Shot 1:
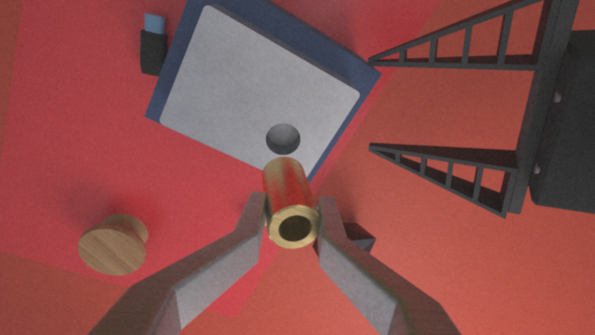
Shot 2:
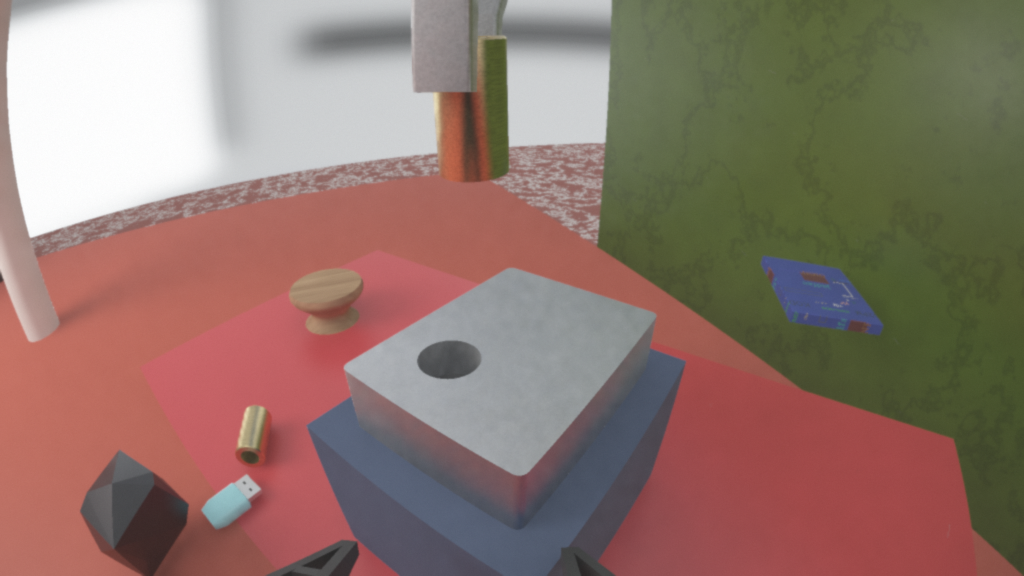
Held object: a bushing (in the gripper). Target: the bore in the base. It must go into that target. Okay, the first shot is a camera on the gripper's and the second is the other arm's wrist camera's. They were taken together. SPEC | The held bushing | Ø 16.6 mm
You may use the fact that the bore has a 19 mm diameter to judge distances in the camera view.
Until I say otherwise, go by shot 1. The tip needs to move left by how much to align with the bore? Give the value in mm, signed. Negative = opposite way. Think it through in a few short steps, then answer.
Tip at (283, 175), bore at (283, 139)
Gap along the axis ≈ 55.2 mm
Pushed straight in, it lands at (282, 124)
Its miss has a component of 0.5 px left
Scale that way ≈ 1.85 px/mm
Offset = 0.5 / 1.85 = 0.3 mm
=> -0.3

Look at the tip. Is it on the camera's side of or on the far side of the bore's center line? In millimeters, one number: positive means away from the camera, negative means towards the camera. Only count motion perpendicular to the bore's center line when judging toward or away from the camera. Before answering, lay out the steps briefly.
Shot 1: tip at (283, 175), bore at (283, 139)
Shot 2: tip at (474, 170), bore at (449, 358)
Let g be the gap along the axis, d the offset away from shot 1's camera, and s the offset to the right in shot 1
s ≈ -0.3 mm
In shot 1 it looks 13.9 mm out along the axis: 0.4 g + 0.92 d = 13.9
In shot 2 it looks 43.0 mm out along the axis: 0.8 g + 0.17 d - 0.57 s = 43.0
Solving: g = 55.4 mm, d = -9.0 mm
=> -9.0

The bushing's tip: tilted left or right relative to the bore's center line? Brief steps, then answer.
Tip at (283, 175)
30 mm back along its center line: (294, 226)
If it were straight, that would be at (283, 225)
The difference has a component of 10.7 px right
At about 3.3 px/mm, that's 10.7 / 3.3 = 3.2 mm
Its rear end leans asin(3.2 / 30) = 6° that way, so its tip points left
=> left
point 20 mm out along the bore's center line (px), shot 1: (283, 155)
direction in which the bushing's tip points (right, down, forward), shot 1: [-0.16, -0.47, 0.87]
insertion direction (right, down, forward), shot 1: [-0.05, -0.46, 0.88]
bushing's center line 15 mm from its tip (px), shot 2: (471, 108)
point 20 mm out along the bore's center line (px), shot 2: (444, 299)
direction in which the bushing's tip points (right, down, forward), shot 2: [0.02, 0.83, 0.56]
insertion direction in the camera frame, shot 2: [-0.01, 0.88, 0.47]
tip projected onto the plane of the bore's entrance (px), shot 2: (479, 360)
